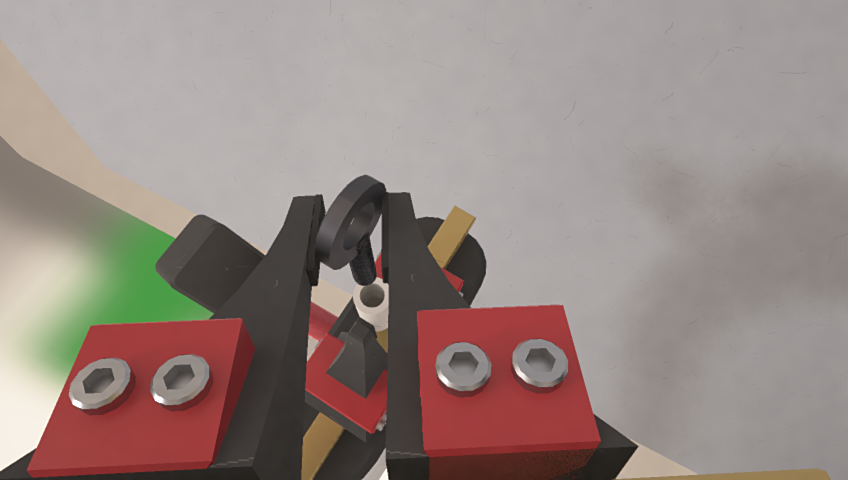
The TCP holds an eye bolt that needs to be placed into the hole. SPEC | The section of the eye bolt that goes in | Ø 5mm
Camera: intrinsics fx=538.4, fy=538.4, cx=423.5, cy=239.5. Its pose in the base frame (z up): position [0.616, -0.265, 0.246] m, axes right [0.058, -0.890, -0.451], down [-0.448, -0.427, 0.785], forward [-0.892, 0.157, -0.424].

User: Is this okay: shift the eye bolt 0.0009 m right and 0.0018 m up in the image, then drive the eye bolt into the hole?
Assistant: Not yet. That move goes the wrong way. Swing the eye bolt's tail end 5° down in the image, pivoting on its tip. Shift the eye bolt 0.0009 m right and 0.0018 m down in the image. Then push it straight in.
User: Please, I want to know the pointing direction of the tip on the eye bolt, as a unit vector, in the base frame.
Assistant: [-1.00, -0.02, -0.07]
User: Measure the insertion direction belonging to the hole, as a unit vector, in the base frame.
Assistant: [-0.99, 0.04, -0.13]
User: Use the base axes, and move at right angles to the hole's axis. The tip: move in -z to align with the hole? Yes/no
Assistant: no
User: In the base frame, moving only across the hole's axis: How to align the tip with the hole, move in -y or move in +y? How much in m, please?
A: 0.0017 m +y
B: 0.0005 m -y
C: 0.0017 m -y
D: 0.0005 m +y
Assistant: C
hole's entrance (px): (372, 295)
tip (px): (365, 275)
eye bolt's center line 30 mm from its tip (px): (348, 209)
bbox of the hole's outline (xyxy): [359, 283, 384, 307]
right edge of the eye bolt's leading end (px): (376, 275)
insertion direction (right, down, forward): [-0.03, 0.33, 0.94]
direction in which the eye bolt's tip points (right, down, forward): [-0.01, 0.40, 0.92]
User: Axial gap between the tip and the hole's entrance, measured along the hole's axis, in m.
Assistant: Can't tell exactly from nearly end-on: probably 0.0080 to 0.0210 m. A side view would help.
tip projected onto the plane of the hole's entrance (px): (368, 287)
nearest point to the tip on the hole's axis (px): (369, 284)
